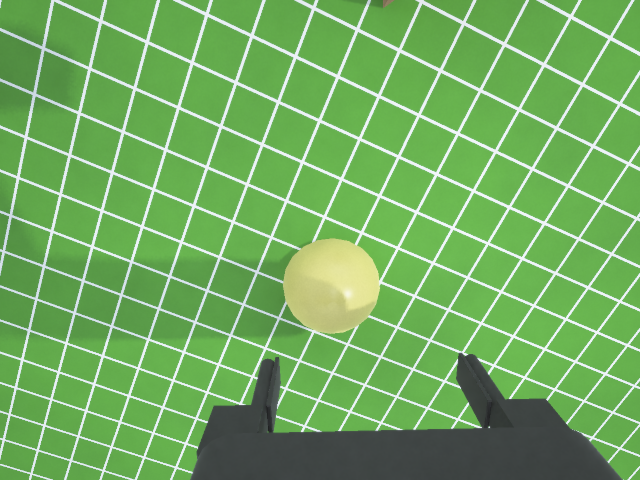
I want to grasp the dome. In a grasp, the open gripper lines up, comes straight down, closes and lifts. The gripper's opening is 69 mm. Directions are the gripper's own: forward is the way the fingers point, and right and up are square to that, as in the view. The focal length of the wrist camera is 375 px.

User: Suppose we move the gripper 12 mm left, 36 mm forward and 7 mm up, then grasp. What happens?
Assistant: It slips out of the fingers as they lift.
